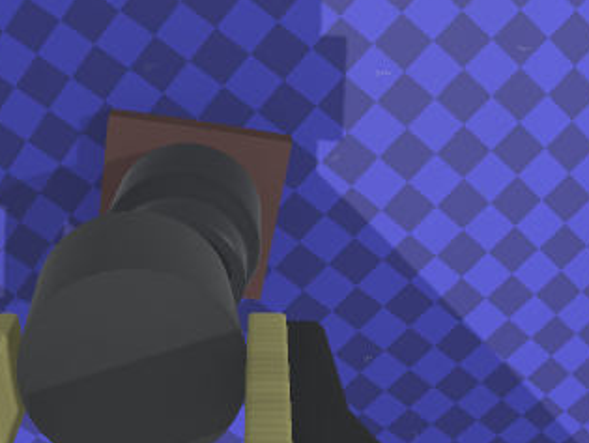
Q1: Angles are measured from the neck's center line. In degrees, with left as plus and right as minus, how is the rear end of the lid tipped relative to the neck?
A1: -6.6°

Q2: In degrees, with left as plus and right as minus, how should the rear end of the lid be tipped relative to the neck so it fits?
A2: +6.6°

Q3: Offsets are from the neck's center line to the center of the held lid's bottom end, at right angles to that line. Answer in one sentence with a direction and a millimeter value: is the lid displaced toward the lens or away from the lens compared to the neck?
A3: It is displaced 10.3 mm toward the lens.

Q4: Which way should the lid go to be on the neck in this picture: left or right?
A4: right

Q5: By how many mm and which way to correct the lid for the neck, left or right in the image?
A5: 6.3 mm right

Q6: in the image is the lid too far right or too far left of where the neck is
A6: too far left

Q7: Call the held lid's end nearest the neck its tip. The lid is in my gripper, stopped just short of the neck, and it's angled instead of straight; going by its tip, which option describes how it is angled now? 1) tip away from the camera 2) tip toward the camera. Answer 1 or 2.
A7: 1

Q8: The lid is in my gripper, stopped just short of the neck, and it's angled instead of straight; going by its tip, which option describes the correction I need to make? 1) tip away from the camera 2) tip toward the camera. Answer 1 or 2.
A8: 2
